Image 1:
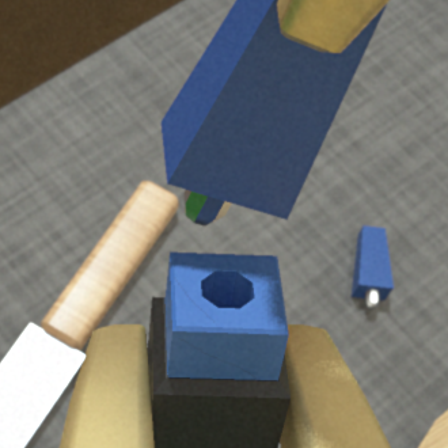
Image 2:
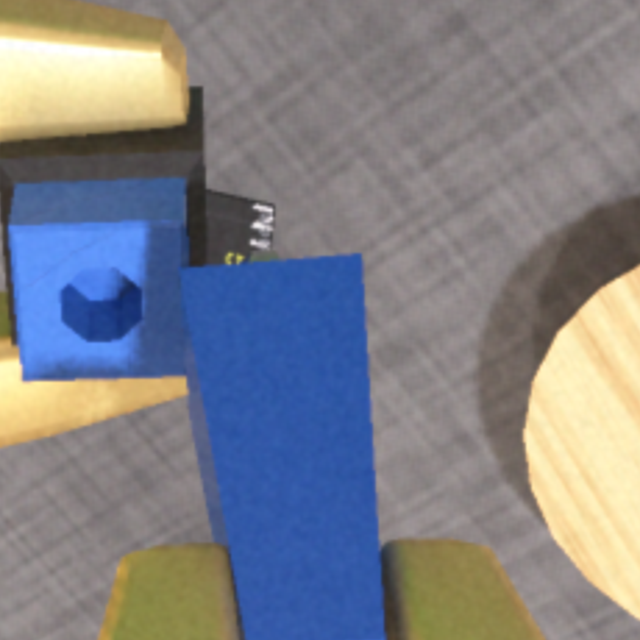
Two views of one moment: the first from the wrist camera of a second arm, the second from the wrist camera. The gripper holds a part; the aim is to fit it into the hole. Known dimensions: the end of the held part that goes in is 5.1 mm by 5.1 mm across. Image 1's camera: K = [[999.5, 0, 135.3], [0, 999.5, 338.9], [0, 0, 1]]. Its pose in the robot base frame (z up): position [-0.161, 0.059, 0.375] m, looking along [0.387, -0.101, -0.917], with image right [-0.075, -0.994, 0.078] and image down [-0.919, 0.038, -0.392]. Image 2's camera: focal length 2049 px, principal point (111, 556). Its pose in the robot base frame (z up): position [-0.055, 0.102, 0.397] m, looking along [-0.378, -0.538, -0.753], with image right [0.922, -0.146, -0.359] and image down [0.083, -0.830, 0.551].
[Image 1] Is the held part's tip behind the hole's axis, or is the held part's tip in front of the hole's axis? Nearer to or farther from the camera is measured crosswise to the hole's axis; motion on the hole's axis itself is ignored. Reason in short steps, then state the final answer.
Image 1: tip at (198, 215), hole at (227, 289)
Image 2: tip at (263, 268), hole at (101, 305)
Let g be the gap along the axis, d the offset away from image 1's camera, and s the offset to the right in image 1
s ≈ -4.5 mm
In image 1 it looks 8.1 mm out along the axis: 0.72 g + 0.69 d + 0.02 s = 8.1
In image 2 it looks 11.3 mm across the axis (right is positive): 1.0 d - 0.03 s = 11.3
Solving: g = 0.7 mm, d = 11.2 mm
Answer: behind
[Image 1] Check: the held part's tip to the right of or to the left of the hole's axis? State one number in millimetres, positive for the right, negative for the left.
-4.5
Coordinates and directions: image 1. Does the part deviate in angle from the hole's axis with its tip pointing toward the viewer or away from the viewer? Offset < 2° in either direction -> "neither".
toward
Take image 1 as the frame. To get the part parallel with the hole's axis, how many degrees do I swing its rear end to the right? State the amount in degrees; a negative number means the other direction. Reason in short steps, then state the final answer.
Tip at (198, 215)
20 mm back along its center line: (274, 74)
If it were straight, that would be at (216, 67)
The difference has a component of 58.7 px to the right
At about 9.55 px/mm, that's 58.7 / 9.55 = 6.1 mm
Its rear end leans asin(6.1 / 20) = 18° that way, so its tip points to the left
Answer: -18
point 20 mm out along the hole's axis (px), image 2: (91, 443)
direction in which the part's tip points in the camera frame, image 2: [-0.04, -0.78, 0.62]
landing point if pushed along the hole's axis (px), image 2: (262, 263)
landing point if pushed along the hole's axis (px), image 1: (197, 220)
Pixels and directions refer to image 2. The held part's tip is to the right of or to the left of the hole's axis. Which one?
right
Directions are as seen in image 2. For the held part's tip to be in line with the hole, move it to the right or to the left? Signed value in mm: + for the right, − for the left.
-11.6
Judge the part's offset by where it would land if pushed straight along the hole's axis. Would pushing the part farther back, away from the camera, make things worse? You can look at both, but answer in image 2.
No
